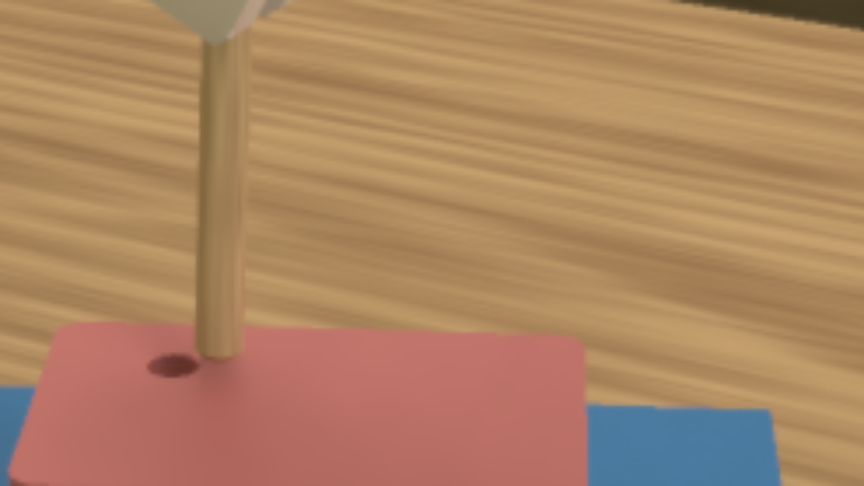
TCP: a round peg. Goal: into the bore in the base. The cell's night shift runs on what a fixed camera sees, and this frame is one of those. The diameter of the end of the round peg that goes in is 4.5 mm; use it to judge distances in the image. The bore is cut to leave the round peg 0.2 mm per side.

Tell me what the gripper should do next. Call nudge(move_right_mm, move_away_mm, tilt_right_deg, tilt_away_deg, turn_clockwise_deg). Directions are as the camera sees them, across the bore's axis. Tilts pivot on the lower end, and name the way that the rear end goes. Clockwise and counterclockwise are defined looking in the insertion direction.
nudge(-4.3, 0.8, -2, -3, 0)
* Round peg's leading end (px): (218, 355)
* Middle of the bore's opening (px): (172, 364)
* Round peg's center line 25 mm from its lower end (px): (225, 95)
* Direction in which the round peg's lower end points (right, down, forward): [0.00, 0.92, 0.39]
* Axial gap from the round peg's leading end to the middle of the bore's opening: 1.3 mm
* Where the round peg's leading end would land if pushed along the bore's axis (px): (218, 367)
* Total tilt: 4°
